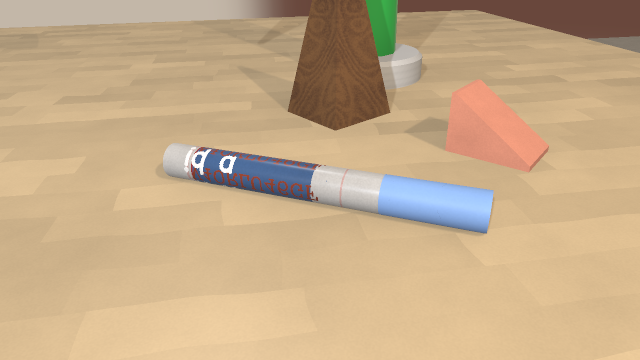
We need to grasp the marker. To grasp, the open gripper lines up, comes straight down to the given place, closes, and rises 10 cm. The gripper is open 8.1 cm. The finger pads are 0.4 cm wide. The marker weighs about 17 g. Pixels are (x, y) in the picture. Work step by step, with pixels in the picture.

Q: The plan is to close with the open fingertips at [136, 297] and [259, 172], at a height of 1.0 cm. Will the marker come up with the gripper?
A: Way in: a finger hits the marker at [256, 157].
Answer: No.
